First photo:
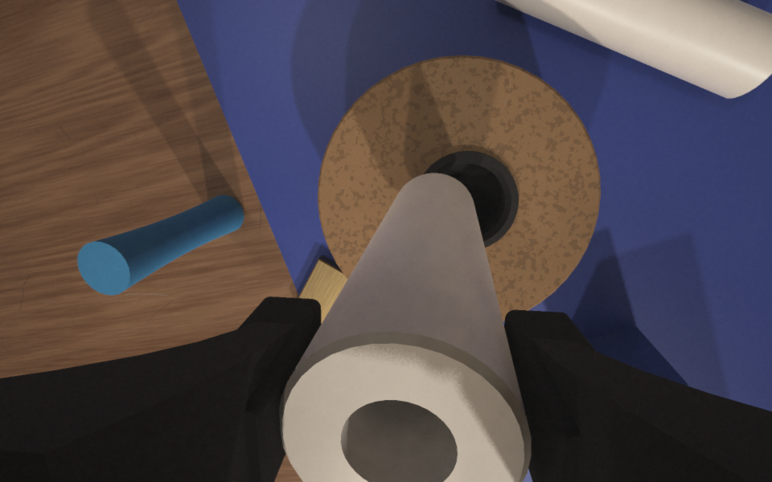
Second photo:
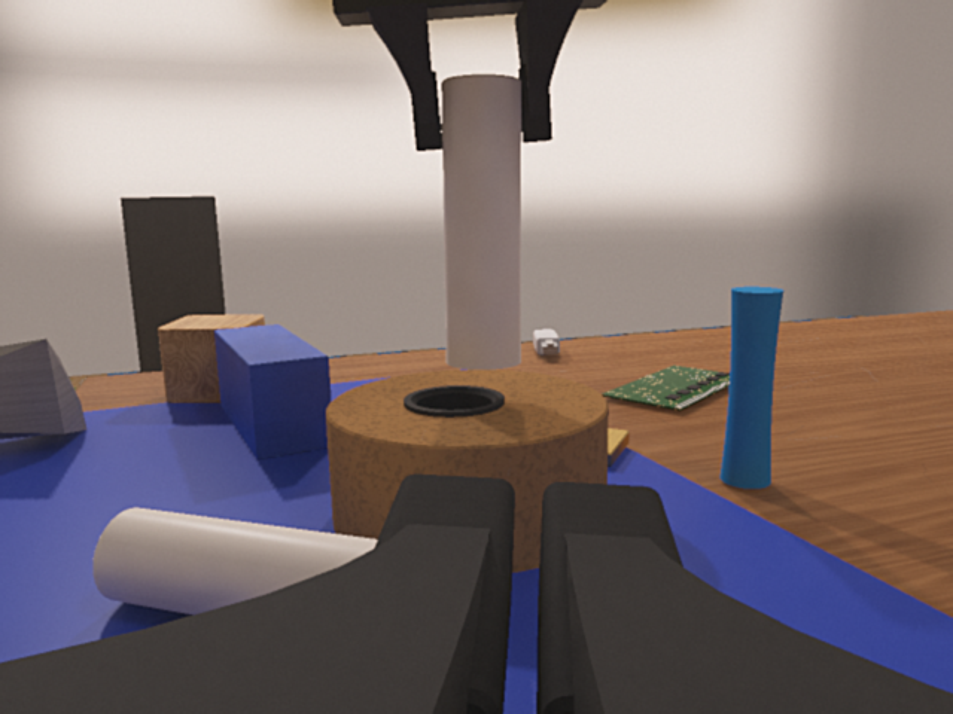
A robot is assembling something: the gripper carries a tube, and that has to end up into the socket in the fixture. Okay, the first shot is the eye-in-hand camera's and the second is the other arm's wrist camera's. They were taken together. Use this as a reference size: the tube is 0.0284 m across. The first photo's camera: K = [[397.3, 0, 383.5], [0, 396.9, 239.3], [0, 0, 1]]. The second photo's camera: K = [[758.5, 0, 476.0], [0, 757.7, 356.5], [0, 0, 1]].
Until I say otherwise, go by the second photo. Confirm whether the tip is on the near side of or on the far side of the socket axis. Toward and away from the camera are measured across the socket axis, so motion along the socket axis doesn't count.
Far side
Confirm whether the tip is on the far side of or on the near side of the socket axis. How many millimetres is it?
2 mm to the far side
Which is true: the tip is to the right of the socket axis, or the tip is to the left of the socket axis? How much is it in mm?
11 mm right
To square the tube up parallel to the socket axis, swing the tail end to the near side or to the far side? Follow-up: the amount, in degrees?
1° to the near side
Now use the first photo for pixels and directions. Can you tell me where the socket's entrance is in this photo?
(465,203)
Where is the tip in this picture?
(433,213)
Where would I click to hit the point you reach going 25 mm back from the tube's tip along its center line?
(430,235)
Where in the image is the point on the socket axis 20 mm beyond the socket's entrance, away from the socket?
(468,216)
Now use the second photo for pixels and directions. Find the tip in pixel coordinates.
(483,361)
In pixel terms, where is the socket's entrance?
(454,397)
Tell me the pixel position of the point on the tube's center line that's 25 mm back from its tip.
(483,296)
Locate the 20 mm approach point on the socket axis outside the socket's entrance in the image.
(452,346)
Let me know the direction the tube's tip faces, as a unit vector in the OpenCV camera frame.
[0.01, 0.98, 0.20]
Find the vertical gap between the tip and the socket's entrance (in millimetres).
13
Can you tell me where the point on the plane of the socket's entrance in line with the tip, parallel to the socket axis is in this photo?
(484,396)
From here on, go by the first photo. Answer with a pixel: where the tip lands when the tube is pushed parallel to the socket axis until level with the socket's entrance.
(434,205)
